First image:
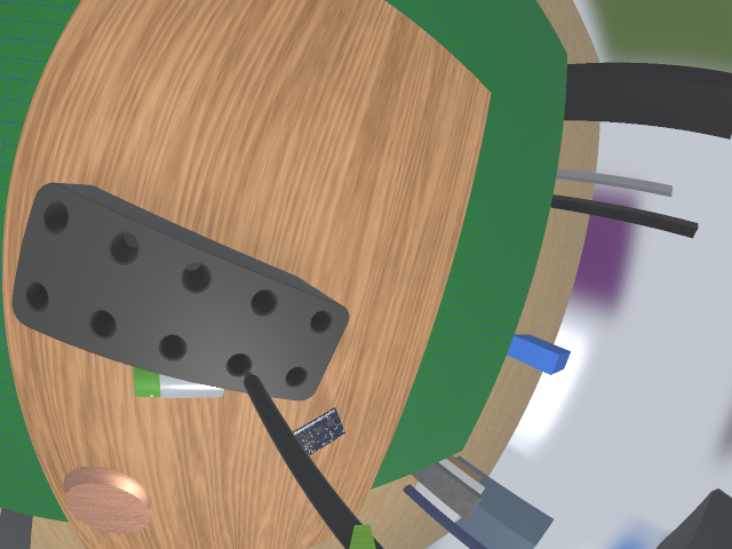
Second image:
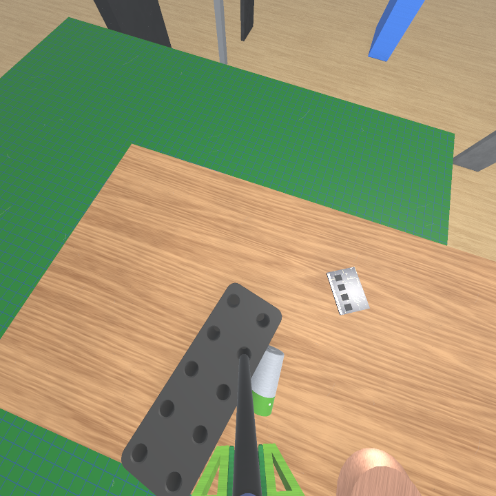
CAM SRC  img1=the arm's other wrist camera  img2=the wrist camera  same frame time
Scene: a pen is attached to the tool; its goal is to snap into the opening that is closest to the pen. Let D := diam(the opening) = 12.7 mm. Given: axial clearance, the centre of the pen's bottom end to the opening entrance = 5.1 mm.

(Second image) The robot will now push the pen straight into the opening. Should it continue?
Not yet. Shift the pen 1.9 mm to the far side. Then push it straight in.
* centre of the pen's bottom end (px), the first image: (245, 369)
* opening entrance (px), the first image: (239, 365)
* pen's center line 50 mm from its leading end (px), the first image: (281, 433)
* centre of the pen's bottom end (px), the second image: (243, 354)
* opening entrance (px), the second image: (244, 354)
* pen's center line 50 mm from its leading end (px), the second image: (244, 381)
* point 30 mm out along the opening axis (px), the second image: (244, 368)
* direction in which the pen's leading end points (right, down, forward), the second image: [-0.03, 0.26, 0.97]
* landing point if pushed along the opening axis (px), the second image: (243, 352)
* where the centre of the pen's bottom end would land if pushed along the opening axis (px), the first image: (242, 364)
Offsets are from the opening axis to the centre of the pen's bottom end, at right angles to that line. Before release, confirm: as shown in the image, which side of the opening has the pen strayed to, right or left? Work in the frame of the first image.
Right
